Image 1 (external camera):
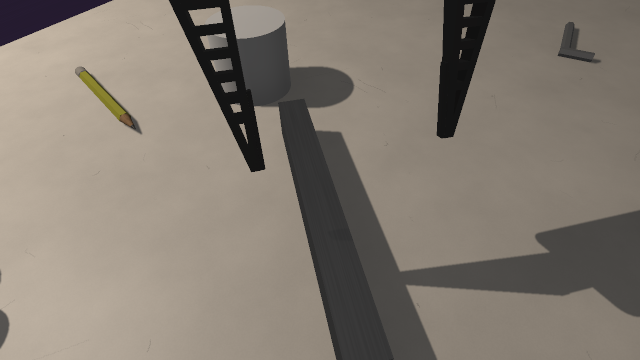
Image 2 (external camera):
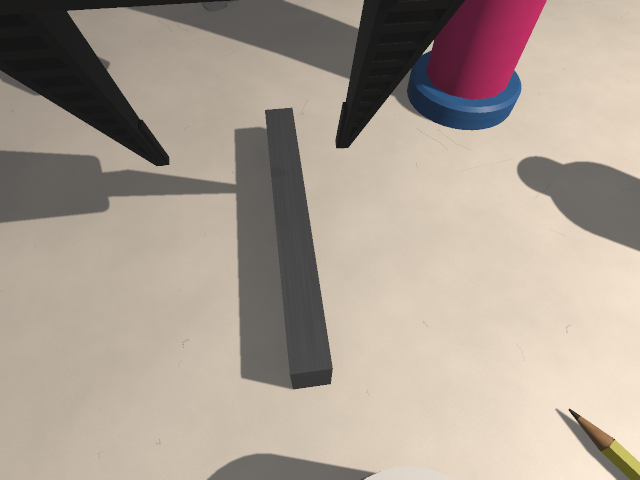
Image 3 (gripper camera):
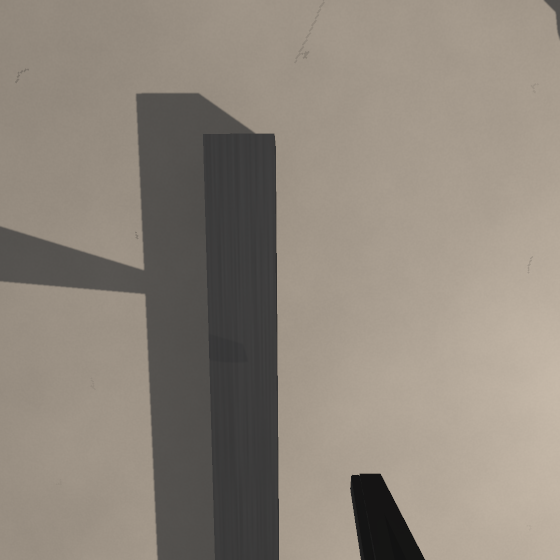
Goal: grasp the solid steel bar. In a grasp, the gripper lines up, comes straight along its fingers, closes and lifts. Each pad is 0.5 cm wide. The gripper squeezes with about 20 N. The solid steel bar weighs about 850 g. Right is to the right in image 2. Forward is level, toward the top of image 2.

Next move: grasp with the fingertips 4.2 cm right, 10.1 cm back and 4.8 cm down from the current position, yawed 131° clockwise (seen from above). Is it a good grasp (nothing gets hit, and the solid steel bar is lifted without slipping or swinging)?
No
